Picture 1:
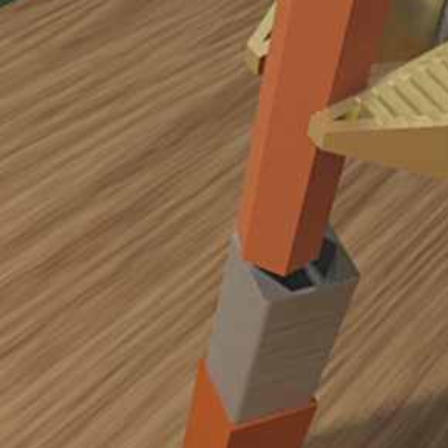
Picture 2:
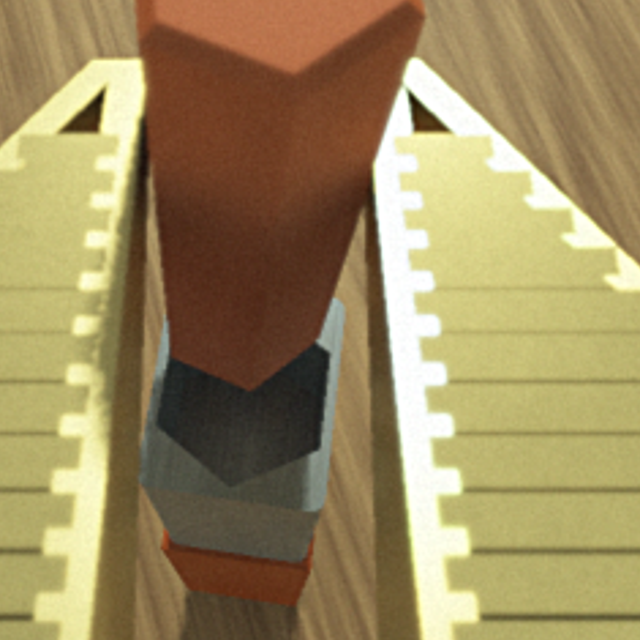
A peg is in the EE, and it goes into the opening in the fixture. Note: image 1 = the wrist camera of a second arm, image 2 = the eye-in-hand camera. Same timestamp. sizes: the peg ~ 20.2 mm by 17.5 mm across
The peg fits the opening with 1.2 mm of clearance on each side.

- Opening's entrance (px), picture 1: (295, 254)
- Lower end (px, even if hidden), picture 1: (275, 246)
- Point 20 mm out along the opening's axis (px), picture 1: (312, 198)
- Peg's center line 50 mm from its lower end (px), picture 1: (315, 70)
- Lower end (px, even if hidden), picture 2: (239, 308)
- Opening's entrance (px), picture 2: (244, 388)
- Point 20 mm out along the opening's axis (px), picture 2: (242, 344)
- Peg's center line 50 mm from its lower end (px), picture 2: (257, 125)
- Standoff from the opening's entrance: 8 mm
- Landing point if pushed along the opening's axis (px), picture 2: (240, 325)
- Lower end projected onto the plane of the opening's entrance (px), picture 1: (270, 266)
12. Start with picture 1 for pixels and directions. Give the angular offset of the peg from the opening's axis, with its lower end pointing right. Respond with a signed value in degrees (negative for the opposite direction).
1.4
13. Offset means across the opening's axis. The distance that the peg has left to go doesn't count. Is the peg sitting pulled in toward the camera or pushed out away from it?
Pulled in toward the camera, 6 mm.
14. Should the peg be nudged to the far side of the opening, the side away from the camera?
Yes
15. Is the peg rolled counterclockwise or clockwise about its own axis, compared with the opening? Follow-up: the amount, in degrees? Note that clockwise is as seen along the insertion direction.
Counterclockwise, 15.5 degrees
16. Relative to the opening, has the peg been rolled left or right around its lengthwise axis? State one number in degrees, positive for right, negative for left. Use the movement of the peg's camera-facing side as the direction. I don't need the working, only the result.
15.5
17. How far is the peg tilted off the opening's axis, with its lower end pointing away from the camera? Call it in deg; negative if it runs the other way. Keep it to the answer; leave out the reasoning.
-1.9
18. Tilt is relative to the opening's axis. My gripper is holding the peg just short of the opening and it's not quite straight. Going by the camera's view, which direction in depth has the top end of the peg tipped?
Away from the camera
